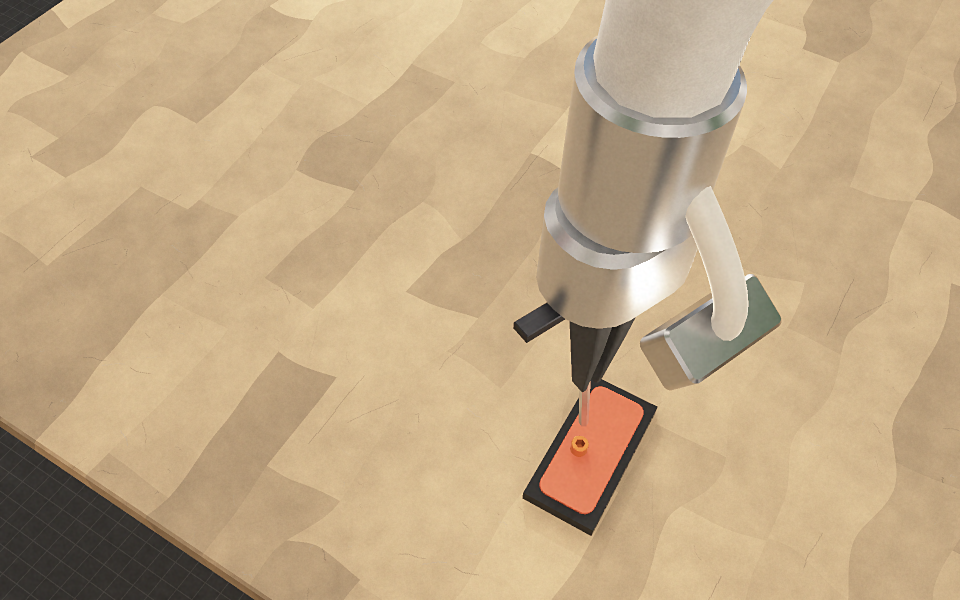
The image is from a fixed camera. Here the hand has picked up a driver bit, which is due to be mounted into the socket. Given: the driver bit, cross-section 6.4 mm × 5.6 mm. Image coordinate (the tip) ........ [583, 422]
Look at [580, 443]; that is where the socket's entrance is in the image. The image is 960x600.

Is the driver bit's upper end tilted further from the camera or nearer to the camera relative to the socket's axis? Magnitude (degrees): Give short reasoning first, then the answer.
If it were straight, the driver bit would be seen about 28° from end-on
It's seen about 23° from end-on
Its upper end leans 28 - 23 = 5° nearer to the camera, so its tip points further from the camera
So: Nearer, 5 degrees
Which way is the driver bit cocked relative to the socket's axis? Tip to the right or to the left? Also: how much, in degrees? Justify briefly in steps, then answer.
Tip at [583, 422]
30 mm back along its center line: [584, 403]
If it were straight, that would be at [589, 399]
The difference has a component of 4.2 px to the left
At about 1.66 px/mm, that's 4.2 / 1.66 = 2.5 mm
Its upper end leans asin(2.5 / 30) = 5° that way, so its tip points to the right
So: Right, 5 degrees
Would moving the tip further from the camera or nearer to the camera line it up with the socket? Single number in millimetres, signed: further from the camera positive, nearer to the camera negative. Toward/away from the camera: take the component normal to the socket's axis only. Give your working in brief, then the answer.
Tip at [583, 422], socket at [580, 443]
Gap along the axis ≈ 27.5 mm
Pushed straight in, it lands at [578, 441]
Its miss has a component of 1.2 px further from the camera
Scale that way ≈ 1.35 px/mm
Offset = 1.2 / 1.35 = 0.9 mm
So: -0.9
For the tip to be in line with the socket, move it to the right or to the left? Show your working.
Tip at [583, 422], socket at [580, 443]
Gap along the axis ≈ 27.5 mm
Pushed straight in, it lands at [578, 441]
Its miss has a component of 1.9 px to the left
Scale that way ≈ 1.52 px/mm
Offset = 1.9 / 1.52 = 1.2 mm
So: Right
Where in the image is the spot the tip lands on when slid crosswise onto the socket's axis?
[585, 424]
